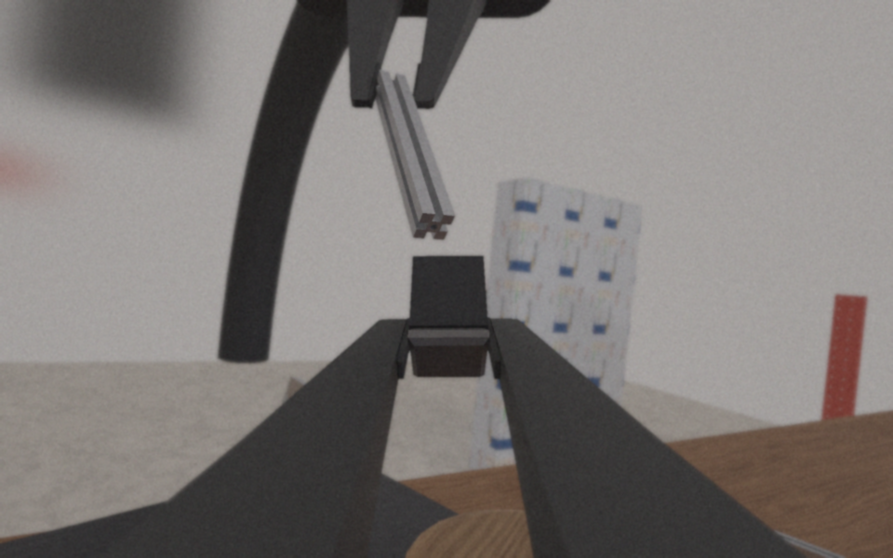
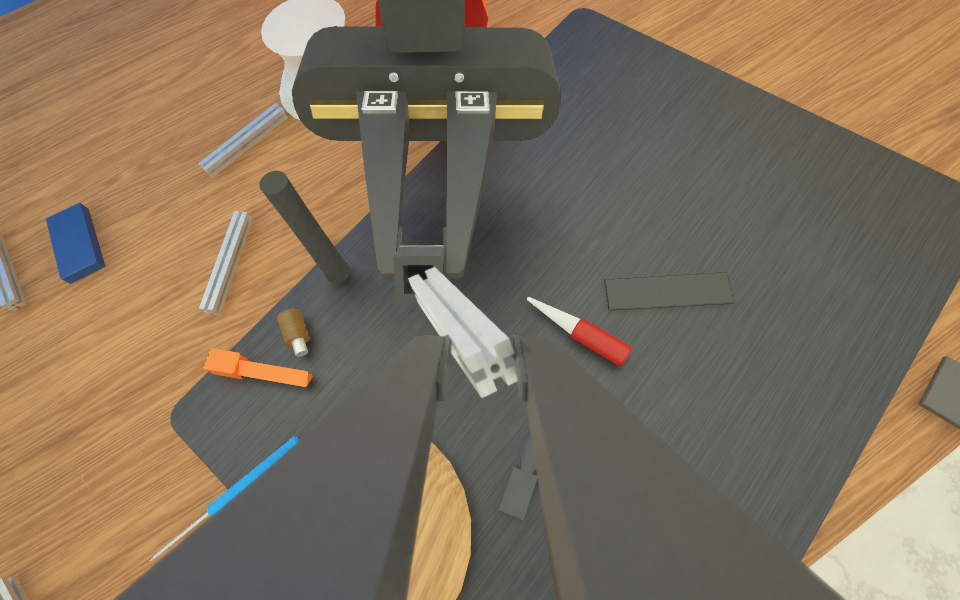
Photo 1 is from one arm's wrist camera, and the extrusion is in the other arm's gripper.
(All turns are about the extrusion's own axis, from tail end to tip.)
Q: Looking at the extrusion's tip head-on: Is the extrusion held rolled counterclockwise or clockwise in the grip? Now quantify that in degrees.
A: 20° clockwise
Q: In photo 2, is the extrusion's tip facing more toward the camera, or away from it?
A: away
